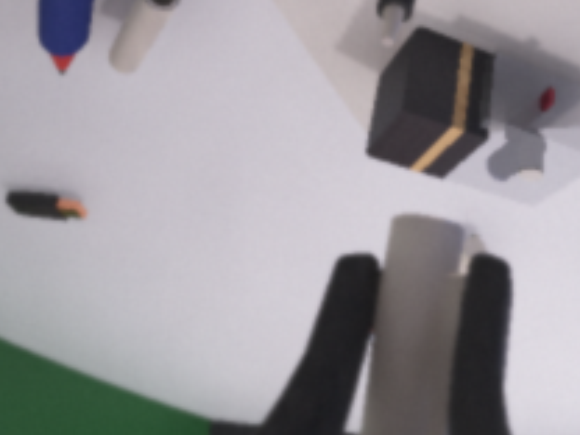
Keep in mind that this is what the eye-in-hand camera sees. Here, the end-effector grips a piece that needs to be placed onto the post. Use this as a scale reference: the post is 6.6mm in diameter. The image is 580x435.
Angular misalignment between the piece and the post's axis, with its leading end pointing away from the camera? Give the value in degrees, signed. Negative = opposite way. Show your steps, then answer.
If it were straight, the piece would be seen about 67° from end-on
It's seen about 76° from end-on
Its tail end leans 76 - 67 = 9° further from the camera, so its leading end points nearer to the camera
=> -9
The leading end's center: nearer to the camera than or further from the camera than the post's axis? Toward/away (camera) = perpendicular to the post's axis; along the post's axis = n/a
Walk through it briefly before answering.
Leading end at (428, 224), post at (387, 41)
Gap along the axis ≈ 27.4 mm
Pushed straight on, it lands at (447, 66)
Its miss has a component of 15.6 px further from the camera
Scale that way ≈ 3.85 px/mm
Offset = 15.6 / 3.85 = 4.1 mm
=> further
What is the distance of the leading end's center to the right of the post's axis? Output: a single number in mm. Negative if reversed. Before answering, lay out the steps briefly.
Leading end at (428, 224), post at (387, 41)
Gap along the axis ≈ 27.4 mm
Pushed straight on, it lands at (447, 66)
Its miss has a component of 62.8 px to the right
Scale that way ≈ 6.35 px/mm
Offset = 62.8 / 6.35 = 9.9 mm
=> 9.9
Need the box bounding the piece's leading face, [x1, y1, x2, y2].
[391, 212, 465, 235]
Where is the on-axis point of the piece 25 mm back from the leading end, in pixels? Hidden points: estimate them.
(403, 403)
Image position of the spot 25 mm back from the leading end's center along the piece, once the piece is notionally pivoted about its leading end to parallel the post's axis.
(413, 402)
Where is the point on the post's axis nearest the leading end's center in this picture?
(358, 203)
